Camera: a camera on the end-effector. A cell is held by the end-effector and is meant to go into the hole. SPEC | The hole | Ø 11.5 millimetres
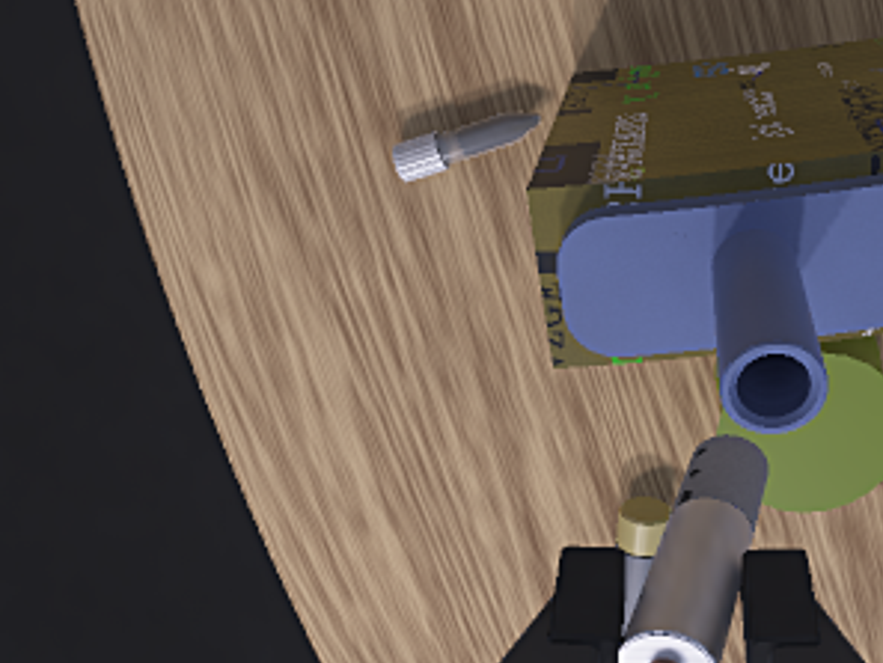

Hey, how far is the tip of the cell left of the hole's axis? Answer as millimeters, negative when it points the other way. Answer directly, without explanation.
8

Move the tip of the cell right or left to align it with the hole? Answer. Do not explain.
right

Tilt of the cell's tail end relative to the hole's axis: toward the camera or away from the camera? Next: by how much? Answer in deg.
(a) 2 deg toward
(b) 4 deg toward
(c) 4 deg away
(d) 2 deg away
a

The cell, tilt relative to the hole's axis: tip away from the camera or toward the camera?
away

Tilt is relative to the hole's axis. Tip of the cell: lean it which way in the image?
Left

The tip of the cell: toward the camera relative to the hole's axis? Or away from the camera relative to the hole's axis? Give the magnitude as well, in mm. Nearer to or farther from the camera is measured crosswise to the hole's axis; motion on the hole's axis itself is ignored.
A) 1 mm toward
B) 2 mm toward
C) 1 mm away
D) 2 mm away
B

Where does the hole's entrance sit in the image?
(774, 389)

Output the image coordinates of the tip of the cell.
(729, 466)

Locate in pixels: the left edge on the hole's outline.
(737, 394)

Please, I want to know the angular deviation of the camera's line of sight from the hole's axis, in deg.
28 deg

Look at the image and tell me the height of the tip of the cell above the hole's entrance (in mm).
24 mm

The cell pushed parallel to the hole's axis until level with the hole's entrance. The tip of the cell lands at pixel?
(723, 385)

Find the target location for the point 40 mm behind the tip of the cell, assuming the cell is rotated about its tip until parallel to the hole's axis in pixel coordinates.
(743, 651)
